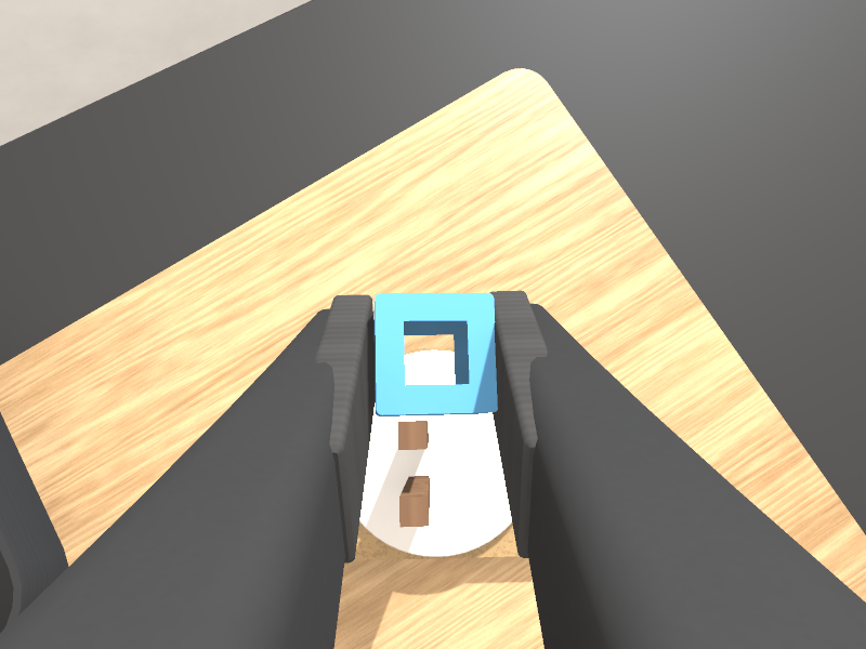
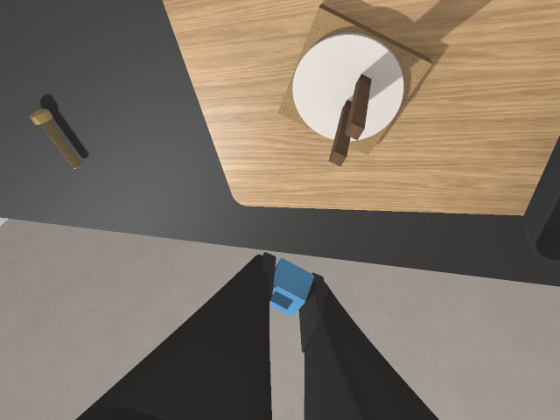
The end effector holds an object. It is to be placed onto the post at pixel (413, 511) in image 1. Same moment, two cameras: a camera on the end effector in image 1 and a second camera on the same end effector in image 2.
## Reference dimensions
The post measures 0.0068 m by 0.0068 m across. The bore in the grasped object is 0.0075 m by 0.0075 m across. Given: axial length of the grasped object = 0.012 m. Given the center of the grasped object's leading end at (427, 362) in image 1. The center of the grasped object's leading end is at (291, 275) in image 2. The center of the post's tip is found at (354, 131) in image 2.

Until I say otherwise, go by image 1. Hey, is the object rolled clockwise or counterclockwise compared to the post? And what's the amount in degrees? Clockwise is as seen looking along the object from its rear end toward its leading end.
0°
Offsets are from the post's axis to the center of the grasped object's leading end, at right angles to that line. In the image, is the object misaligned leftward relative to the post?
No
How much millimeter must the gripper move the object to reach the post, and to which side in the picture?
3.7 mm to the left
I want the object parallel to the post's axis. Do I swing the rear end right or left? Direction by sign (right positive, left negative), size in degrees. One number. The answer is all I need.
-6
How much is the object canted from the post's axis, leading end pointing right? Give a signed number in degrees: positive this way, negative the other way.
-6
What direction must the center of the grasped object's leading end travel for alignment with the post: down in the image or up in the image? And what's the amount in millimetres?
down, 28.9 mm
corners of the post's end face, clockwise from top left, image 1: (399, 497), (427, 496), (428, 526), (399, 527)
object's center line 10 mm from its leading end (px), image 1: (434, 354)
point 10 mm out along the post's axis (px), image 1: (412, 518)
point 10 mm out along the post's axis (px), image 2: (352, 143)
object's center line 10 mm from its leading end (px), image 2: (283, 296)
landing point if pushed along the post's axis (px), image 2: (320, 170)
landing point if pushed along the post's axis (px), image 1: (429, 389)
